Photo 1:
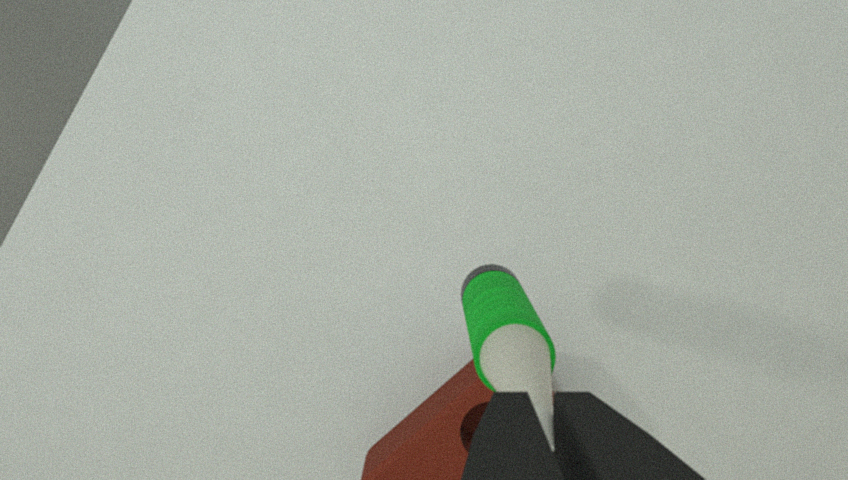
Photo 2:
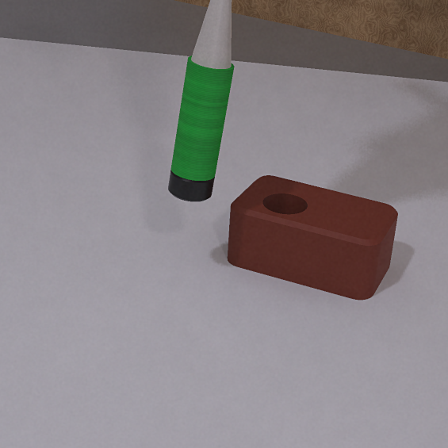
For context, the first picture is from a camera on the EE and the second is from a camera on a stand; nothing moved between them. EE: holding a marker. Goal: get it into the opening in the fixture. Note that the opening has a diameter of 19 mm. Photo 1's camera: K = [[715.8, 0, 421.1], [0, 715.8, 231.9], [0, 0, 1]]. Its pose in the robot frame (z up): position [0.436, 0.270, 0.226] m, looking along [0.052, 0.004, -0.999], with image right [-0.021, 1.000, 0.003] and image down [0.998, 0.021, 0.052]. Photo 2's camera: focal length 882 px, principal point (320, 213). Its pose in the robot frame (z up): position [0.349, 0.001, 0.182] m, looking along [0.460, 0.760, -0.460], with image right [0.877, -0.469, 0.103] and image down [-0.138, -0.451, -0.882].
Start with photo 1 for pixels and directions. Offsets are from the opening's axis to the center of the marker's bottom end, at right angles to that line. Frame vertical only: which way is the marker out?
Toward the top
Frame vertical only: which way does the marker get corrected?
Toward the bottom
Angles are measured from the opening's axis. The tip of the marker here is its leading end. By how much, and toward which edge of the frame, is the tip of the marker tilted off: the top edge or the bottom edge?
7.0° toward the top edge
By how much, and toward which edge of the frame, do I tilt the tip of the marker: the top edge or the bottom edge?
7.0° toward the bottom edge
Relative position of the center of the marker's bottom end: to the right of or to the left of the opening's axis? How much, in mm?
Left, 1.6 mm
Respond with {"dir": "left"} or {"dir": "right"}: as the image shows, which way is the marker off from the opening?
{"dir": "left"}
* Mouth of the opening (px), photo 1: (491, 432)
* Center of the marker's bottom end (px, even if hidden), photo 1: (490, 292)
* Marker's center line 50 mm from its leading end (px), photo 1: (512, 352)
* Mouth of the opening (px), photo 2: (285, 203)
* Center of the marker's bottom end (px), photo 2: (189, 193)
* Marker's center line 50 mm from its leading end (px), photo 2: (209, 70)
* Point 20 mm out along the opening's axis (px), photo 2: (289, 160)
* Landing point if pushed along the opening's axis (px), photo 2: (188, 221)
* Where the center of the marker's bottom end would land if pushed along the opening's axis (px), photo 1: (486, 287)
